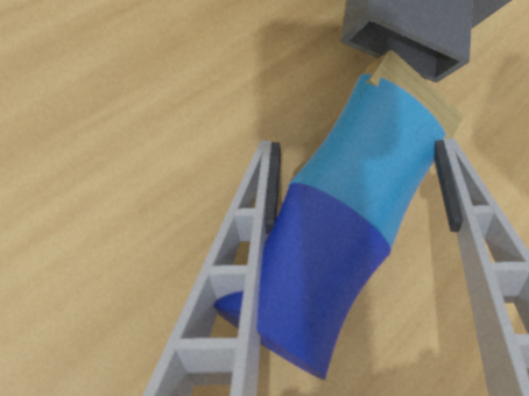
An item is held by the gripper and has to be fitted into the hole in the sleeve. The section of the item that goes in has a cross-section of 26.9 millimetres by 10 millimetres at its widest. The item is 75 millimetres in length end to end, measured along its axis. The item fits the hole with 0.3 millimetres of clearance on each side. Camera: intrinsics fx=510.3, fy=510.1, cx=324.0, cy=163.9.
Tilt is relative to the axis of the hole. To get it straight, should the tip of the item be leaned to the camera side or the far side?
Lean it 9.1° to the camera side.
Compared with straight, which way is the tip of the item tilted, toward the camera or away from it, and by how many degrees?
Away from the camera, 9.1°
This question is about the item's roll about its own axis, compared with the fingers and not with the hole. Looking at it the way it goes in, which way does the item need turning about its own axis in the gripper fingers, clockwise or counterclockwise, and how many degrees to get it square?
30.3° counterclockwise
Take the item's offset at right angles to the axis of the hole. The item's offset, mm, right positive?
4.1 mm
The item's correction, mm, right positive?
-4.1 mm
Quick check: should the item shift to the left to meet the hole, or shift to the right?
It should shift to the left.
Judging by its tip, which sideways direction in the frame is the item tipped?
Right
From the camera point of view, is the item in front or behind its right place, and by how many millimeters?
Behind, 8.2 mm
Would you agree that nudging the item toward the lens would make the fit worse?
No
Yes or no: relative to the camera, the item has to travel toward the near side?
Yes
